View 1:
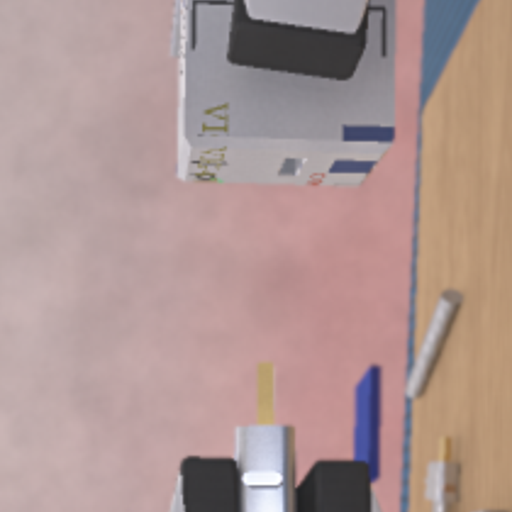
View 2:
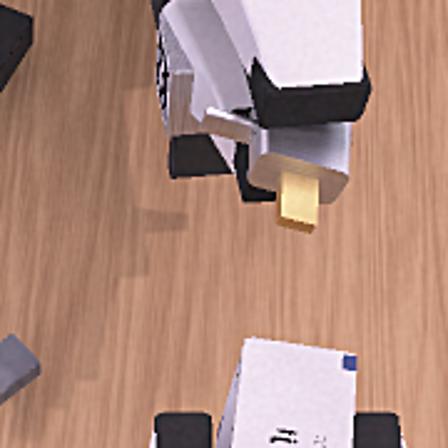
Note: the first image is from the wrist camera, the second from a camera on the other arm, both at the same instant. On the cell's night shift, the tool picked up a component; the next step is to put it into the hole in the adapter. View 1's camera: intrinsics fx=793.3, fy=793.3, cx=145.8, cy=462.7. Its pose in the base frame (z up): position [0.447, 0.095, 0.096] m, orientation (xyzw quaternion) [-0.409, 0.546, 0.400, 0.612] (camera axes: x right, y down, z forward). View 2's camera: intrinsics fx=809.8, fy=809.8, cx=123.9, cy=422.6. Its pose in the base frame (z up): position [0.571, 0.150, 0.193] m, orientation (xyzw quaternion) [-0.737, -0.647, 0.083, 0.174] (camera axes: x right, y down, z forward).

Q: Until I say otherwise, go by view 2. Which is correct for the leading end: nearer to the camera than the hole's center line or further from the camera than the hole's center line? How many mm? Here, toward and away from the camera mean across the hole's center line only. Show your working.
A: View 2: leading end at [296, 225], hole at [276, 396]
View 1: leading end at [265, 366], hole at [291, 167]
Let g be the gap along the axis, d the offset away from view 2's camera, and s the offset to the right in view 2
s ≈ 0.4 mm
In view 2 it looks 27.4 mm out along the axis: 0.88 g - 0.47 d = 27.4
In view 1 it looks -3.1 mm across the axis (right is positive): 0.94 d - 0.33 s = -3.1
Solving: g = 29.4 mm, d = -3.2 mm
=> 3.2 mm nearer
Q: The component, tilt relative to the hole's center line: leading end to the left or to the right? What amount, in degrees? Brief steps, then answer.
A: Leading end at [296, 225]
20 mm back along its center line: [300, 132]
If it were straight, that would be at [305, 131]
The difference has a component of 5.4 px to the left
At about 6.0 px/mm, that's 5.4 / 6.0 = 0.9 mm
Its tail end leans asin(0.9 / 20) = 3° that way, so its leading end points to the right
=> 3° right
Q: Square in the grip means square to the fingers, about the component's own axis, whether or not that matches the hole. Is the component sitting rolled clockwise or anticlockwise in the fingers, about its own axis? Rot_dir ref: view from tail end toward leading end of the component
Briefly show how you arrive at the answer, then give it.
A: Across its leading end, its midline runs from [277, 220] to [314, 229]
Square in the fingers, that would run from [276, 222] to [315, 227]
So it's rolled about 12° anticlockwise
=> anticlockwise
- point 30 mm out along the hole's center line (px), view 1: [287, 371]
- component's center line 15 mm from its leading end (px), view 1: [266, 469]
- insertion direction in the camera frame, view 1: [0.02, -1.00, 0.03]
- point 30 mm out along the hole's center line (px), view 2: [292, 234]
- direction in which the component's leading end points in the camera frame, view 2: [-0.13, 0.89, -0.43]
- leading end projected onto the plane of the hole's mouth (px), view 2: [279, 386]
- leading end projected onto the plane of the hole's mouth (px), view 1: [269, 166]
